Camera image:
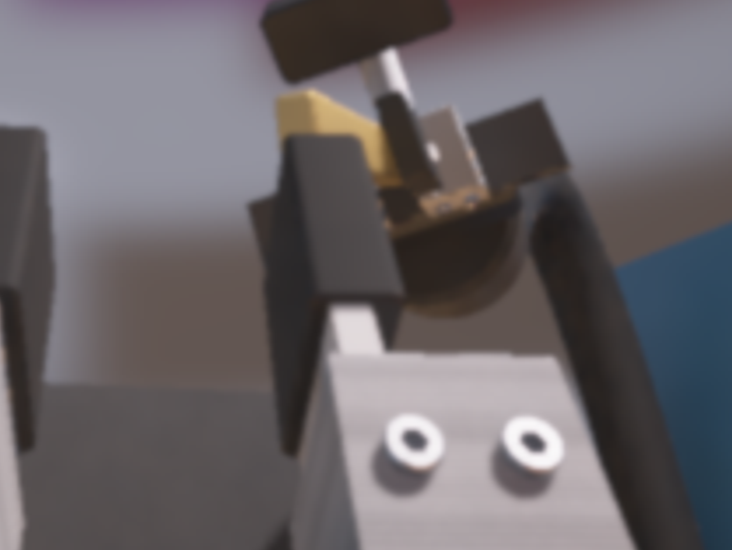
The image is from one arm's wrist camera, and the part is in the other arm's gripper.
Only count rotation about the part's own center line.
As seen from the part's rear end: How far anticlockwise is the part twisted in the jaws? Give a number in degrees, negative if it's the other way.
12
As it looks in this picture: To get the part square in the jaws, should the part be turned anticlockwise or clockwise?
anticlockwise
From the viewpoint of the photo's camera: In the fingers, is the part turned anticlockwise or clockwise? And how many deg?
clockwise, 12 deg
